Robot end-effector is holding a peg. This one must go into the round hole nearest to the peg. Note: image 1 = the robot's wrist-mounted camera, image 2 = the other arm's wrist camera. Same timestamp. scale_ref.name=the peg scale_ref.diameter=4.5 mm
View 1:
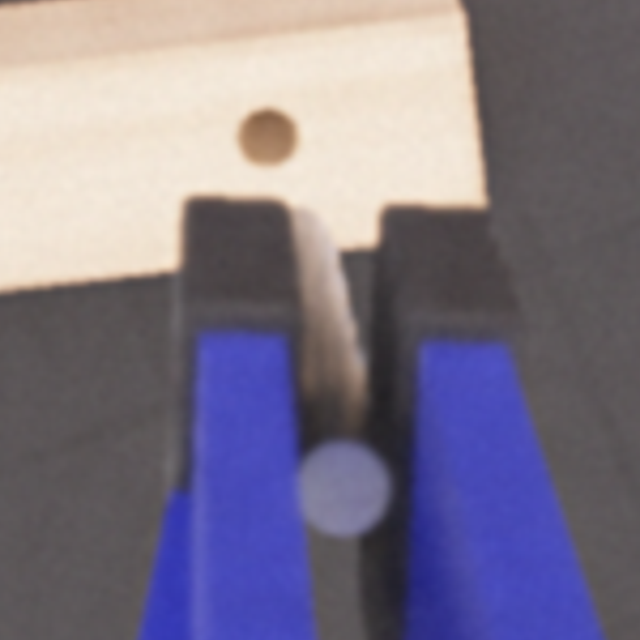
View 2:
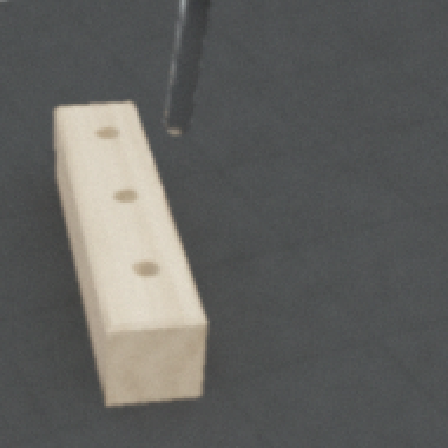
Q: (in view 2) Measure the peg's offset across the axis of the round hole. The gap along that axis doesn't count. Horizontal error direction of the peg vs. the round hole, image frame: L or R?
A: R
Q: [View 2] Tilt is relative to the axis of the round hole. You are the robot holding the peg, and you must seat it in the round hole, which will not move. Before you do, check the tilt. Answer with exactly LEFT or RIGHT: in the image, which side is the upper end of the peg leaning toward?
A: RIGHT
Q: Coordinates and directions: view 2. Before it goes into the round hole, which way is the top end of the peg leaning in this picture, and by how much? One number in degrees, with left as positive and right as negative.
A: -5°
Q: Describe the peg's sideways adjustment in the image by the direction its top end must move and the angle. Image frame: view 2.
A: Left, 5°
